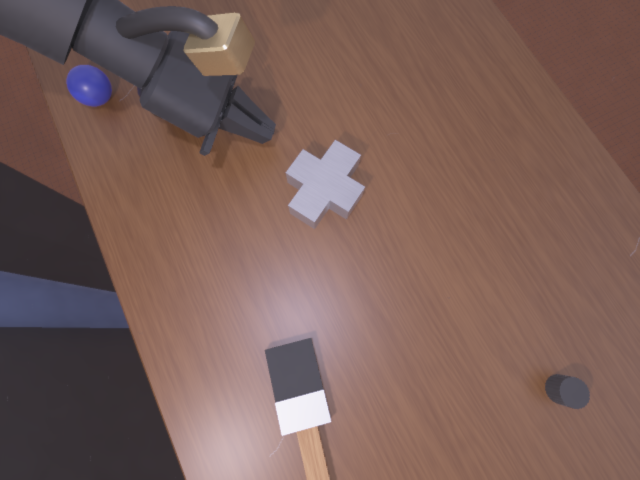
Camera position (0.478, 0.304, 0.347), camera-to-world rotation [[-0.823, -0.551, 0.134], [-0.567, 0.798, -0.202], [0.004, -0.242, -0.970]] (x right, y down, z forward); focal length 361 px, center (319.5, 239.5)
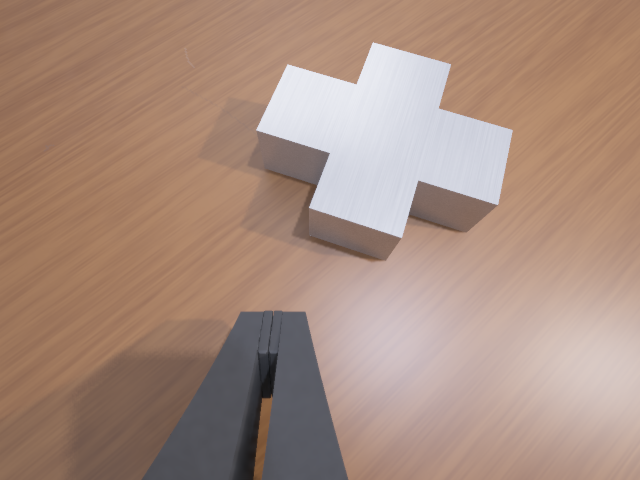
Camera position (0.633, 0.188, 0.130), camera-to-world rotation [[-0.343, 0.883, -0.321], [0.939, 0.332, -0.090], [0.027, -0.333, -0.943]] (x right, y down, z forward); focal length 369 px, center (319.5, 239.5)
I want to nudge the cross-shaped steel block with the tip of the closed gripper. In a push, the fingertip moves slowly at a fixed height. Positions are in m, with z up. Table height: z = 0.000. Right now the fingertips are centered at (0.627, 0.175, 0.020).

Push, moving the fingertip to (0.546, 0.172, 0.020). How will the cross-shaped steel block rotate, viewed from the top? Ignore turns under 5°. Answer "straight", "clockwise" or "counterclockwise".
clockwise
